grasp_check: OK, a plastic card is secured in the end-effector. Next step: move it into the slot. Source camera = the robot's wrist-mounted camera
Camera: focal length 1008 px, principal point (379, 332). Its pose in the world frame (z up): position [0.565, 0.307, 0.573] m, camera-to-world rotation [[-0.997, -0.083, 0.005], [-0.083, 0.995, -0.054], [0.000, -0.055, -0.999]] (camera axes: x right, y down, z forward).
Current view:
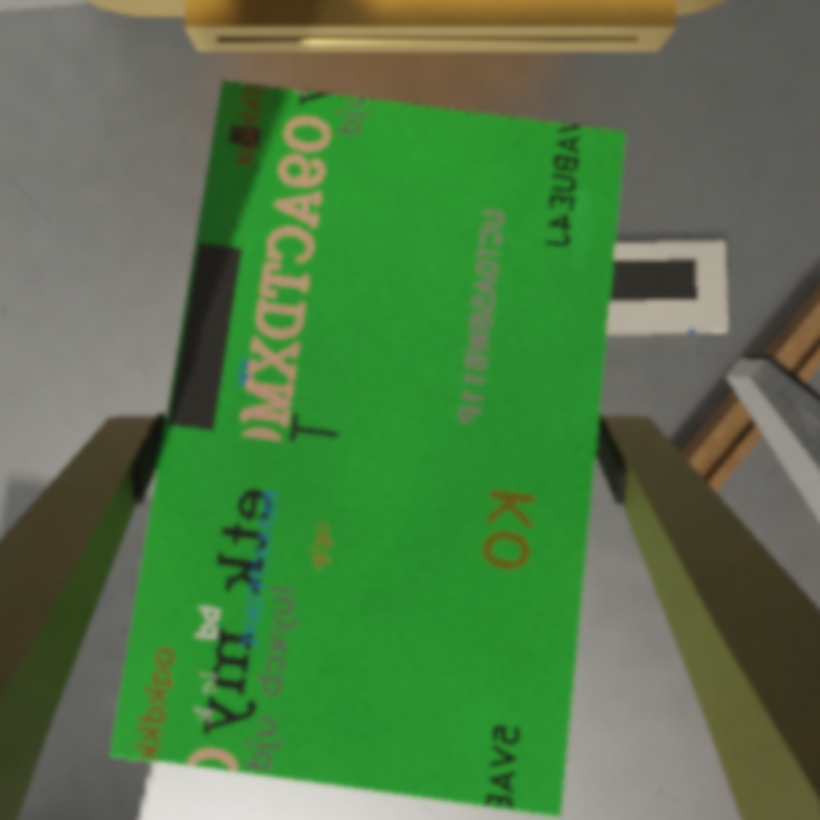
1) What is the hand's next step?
Swing the plastic card's tail end 7° right and 7° away from the camera, pivoting on its tip. Move the plastic card 0.8 mm right and 3.2 mm towards the camera. Then guide it straight in.
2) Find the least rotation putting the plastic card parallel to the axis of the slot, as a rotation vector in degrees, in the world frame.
[-6, -1, 7]
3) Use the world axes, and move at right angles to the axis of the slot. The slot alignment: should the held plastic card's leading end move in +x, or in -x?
-x
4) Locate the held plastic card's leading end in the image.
(423, 106)
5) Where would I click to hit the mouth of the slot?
(429, 39)
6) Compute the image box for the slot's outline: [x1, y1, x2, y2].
[217, 36, 641, 42]
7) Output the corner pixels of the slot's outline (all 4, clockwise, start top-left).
(217, 36), (641, 36), (637, 42), (220, 42)
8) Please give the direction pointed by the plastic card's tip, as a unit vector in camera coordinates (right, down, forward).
[0.13, -0.98, 0.17]
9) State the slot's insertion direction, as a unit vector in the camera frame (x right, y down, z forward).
[0.00, -1.00, 0.05]
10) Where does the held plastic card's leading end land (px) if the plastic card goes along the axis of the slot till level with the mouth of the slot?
(423, 47)
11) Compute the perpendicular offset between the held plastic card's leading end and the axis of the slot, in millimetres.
3.3 mm
